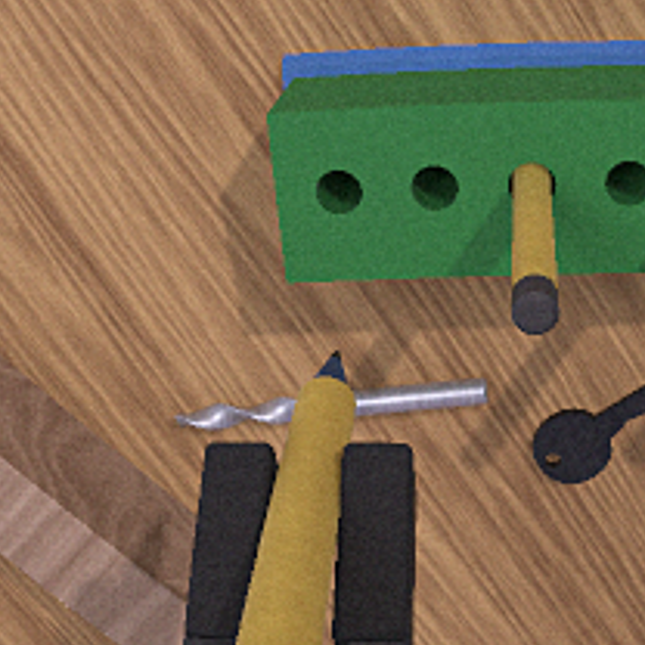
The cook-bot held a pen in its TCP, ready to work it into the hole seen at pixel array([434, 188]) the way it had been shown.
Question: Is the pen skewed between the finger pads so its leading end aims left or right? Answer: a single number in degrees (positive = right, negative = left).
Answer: -1
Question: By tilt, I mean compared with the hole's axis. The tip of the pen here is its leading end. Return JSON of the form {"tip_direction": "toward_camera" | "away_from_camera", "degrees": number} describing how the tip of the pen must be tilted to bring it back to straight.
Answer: {"tip_direction": "toward_camera", "degrees": 5}
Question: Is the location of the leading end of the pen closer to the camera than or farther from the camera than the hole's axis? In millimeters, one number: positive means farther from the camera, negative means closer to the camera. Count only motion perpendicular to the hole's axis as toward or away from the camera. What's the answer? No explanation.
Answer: -3.5
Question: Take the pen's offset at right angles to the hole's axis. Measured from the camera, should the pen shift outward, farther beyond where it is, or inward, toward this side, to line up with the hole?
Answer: Outward
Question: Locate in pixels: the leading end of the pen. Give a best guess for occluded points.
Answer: [336, 352]
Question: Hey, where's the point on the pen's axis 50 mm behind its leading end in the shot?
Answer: [296, 553]
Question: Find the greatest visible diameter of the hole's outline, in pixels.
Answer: 48 px
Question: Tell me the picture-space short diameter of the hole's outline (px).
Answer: 44 px
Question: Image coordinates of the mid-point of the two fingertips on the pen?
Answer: [313, 466]
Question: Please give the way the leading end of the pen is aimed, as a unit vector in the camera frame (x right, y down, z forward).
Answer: [-0.04, -0.46, 0.89]
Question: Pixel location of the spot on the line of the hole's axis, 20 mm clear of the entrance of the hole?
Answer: [427, 222]
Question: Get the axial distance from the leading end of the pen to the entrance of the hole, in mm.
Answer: 84.9 mm
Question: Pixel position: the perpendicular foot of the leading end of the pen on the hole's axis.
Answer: [393, 389]
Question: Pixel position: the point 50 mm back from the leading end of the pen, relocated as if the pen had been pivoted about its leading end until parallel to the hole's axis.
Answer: [270, 579]
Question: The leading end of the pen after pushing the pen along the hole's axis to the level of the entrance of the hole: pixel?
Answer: [396, 162]
